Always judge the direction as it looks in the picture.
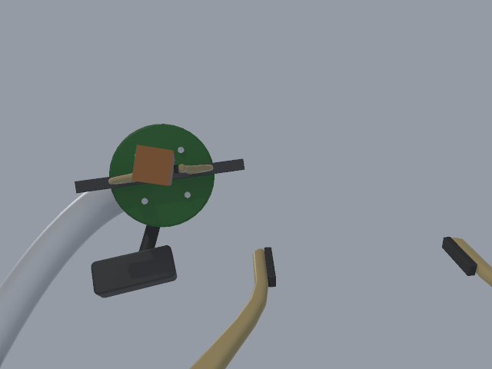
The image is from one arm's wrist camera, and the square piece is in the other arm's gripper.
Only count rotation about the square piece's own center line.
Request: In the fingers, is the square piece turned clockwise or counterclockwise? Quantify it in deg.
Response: 16 degrees clockwise
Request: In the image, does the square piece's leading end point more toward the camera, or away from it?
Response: Toward
